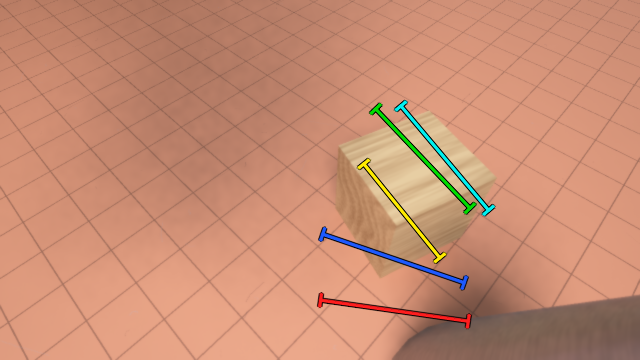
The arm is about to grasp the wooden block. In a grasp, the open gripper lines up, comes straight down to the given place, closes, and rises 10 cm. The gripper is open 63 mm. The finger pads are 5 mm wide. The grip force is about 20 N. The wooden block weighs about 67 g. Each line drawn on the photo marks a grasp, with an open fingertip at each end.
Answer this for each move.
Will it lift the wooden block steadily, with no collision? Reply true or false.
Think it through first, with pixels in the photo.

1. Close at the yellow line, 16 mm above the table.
Open fingertips: (363, 163) and (439, 257)
Way in: clear.
The fingers overlap it by 34 mm from their tips.
Width at the pads: 45 mm
Once gripped, the pads press on it head-on.
Weight: about 67 g
Center of mass: (404, 195), 2 mm horizontally from the middle of where it's gripped
The pads can hold that.
Answer: true
